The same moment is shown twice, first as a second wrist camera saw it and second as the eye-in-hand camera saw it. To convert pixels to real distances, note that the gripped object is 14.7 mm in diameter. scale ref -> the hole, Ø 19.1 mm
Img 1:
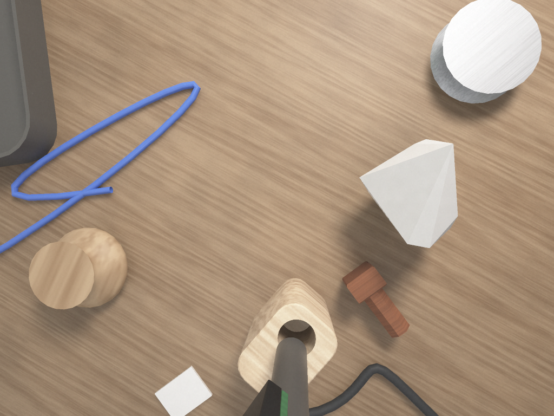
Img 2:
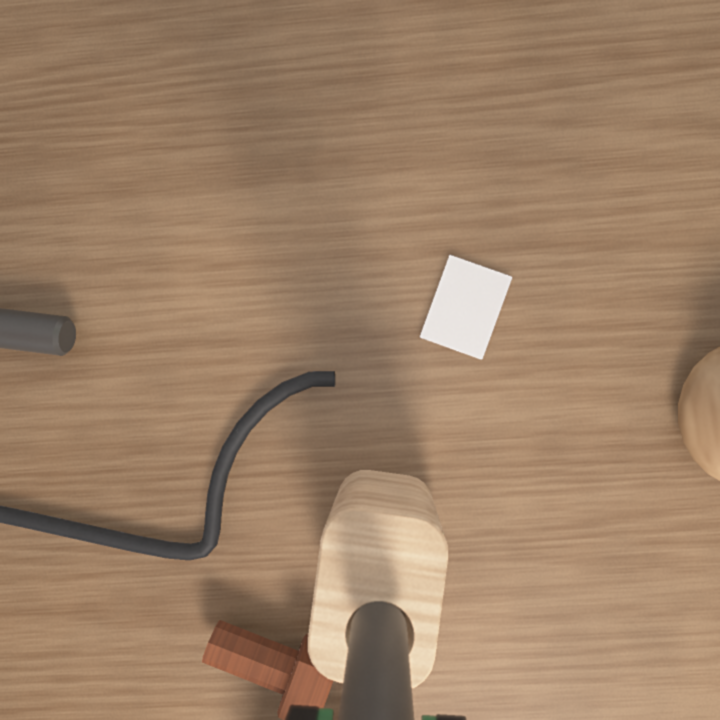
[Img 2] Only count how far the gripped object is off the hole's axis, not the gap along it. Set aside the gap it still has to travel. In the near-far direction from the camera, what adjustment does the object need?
Move it farther from the camera.

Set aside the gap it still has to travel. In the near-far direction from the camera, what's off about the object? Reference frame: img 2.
It's too near the camera.

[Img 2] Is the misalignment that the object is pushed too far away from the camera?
No
